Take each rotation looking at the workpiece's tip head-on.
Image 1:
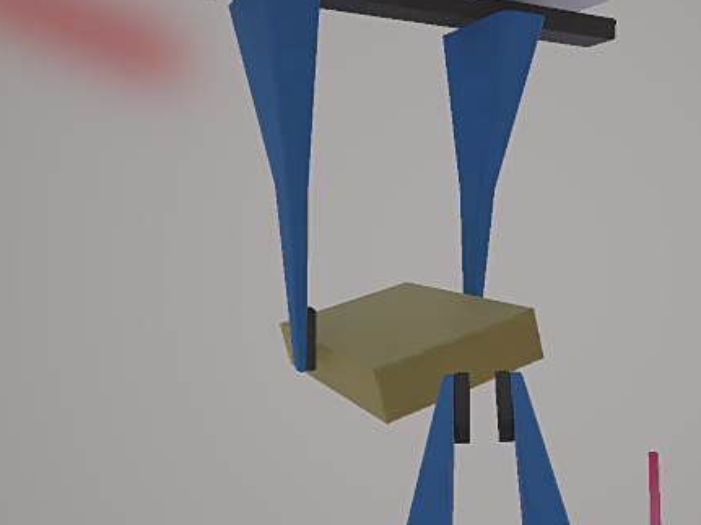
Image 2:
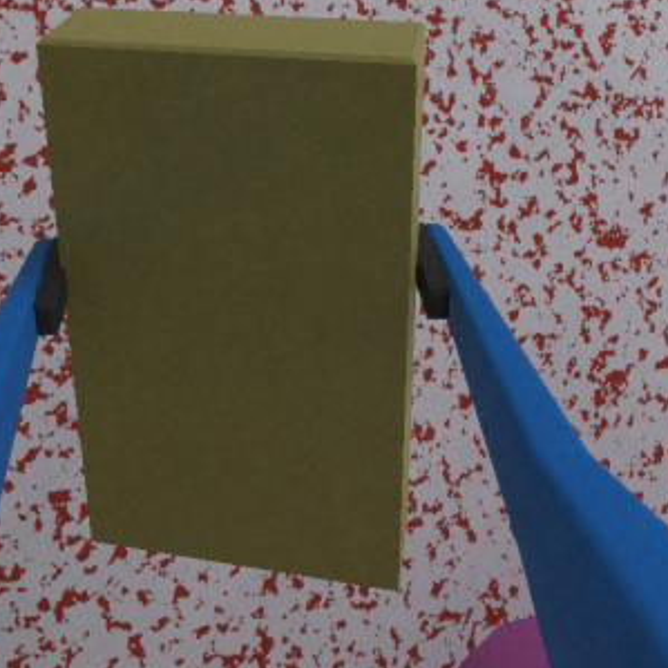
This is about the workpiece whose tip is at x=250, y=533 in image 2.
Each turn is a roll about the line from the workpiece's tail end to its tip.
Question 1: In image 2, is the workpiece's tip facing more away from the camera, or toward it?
away
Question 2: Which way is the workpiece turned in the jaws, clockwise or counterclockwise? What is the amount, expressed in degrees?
15 degrees counterclockwise
